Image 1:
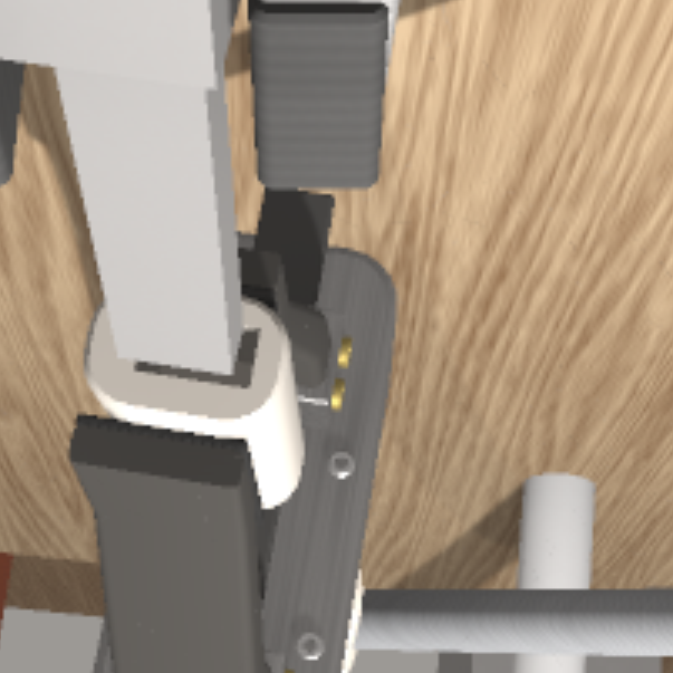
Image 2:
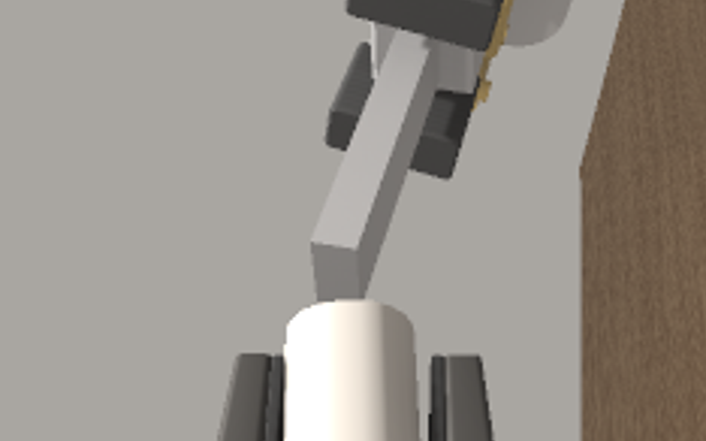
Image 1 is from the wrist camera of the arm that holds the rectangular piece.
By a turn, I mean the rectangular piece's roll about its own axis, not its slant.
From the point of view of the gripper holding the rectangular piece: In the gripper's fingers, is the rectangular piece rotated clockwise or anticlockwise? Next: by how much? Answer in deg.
10° clockwise
